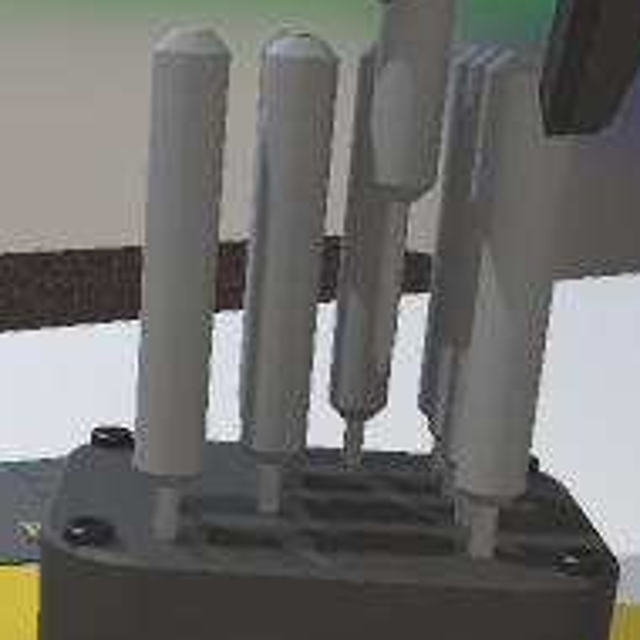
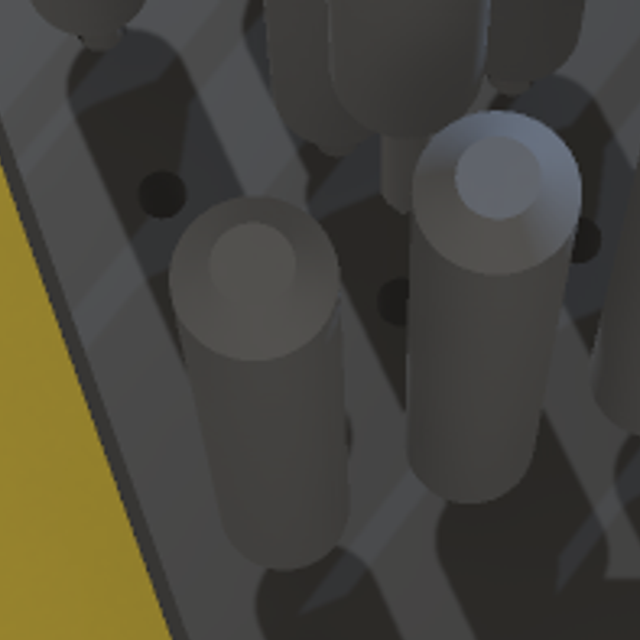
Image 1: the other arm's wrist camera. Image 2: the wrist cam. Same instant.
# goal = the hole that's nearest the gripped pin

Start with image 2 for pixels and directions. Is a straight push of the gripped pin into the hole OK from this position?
Yes. It's lined up and straight, so guide it straight in.
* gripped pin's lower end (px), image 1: (380, 376)
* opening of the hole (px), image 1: (366, 515)
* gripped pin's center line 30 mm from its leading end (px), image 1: (411, 78)
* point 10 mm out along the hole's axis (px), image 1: (375, 426)
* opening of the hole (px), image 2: (401, 302)
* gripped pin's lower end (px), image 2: (403, 210)
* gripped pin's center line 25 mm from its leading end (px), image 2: (408, 21)
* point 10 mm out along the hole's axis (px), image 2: (402, 245)
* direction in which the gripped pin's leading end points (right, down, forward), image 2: [0.01, 0.13, 0.99]
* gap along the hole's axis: 15.5 mm
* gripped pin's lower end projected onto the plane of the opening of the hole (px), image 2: (401, 301)
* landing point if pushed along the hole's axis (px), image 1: (366, 515)
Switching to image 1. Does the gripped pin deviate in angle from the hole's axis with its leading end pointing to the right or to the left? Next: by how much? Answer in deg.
0°
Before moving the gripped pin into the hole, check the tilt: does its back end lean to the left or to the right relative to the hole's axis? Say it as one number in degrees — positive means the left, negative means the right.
0
